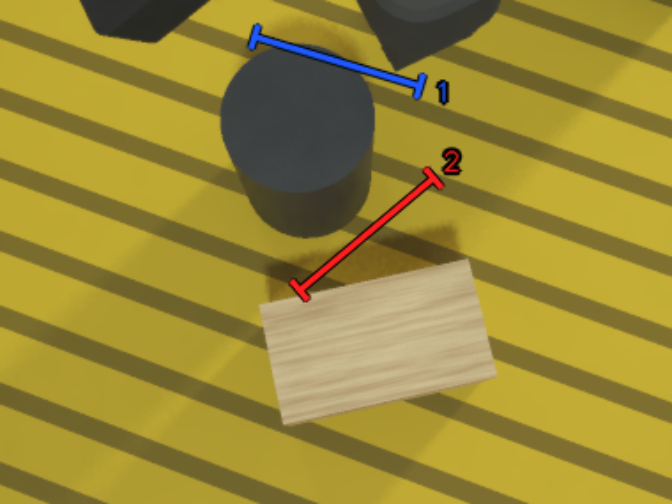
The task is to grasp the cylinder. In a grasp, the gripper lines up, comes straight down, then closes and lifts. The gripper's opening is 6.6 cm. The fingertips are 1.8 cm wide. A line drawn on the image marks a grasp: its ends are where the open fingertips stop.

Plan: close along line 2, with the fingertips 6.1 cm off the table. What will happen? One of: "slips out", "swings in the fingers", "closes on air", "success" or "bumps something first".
closes on air
